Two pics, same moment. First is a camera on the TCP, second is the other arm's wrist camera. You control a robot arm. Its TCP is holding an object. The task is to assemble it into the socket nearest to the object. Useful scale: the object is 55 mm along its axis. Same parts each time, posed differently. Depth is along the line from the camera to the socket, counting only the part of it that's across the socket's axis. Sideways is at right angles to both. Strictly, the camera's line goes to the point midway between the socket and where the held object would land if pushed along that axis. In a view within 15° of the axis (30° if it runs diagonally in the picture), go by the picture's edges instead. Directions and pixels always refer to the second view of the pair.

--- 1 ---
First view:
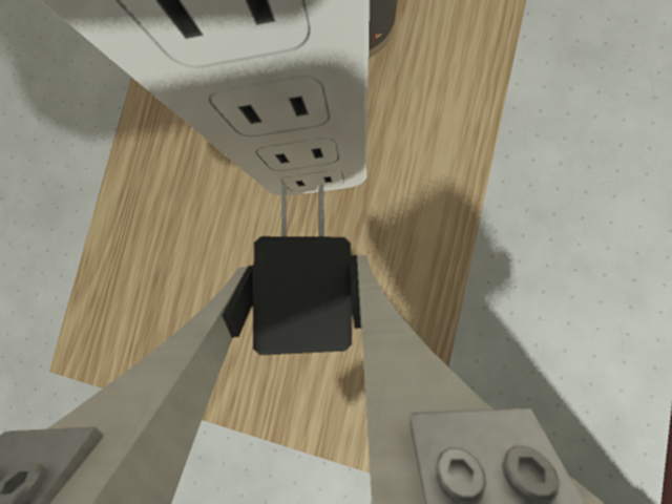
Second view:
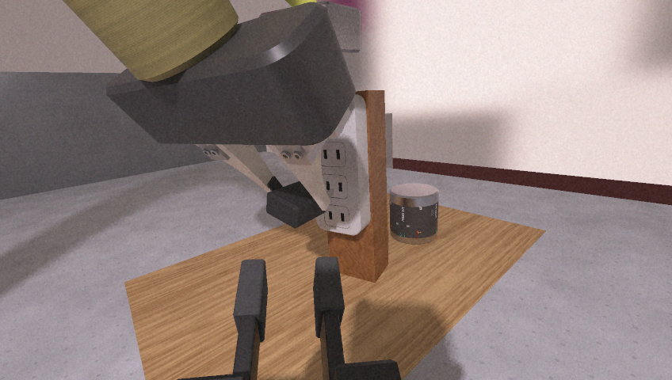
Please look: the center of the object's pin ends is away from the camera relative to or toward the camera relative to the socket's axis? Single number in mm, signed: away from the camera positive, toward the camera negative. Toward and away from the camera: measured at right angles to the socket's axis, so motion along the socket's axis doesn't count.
-0.2
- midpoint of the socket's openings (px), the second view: [334, 186]

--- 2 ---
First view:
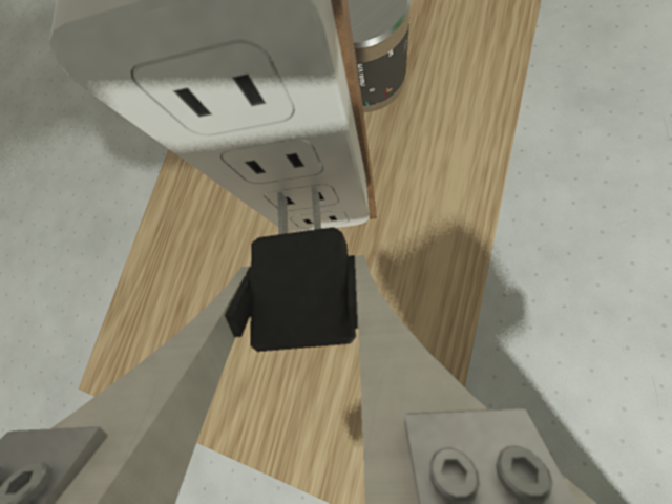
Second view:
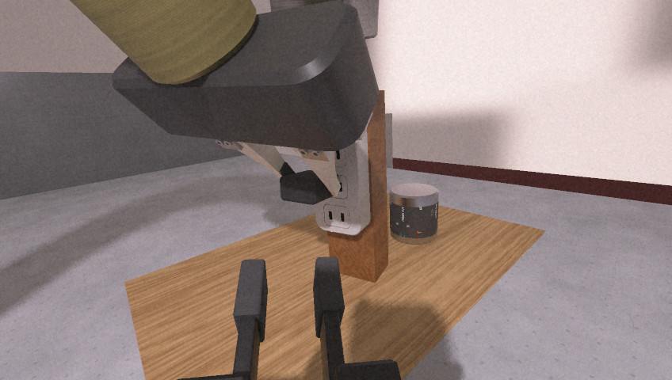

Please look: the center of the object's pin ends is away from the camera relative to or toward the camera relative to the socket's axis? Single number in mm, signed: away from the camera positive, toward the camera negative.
-3.9
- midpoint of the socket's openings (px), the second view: [334, 186]
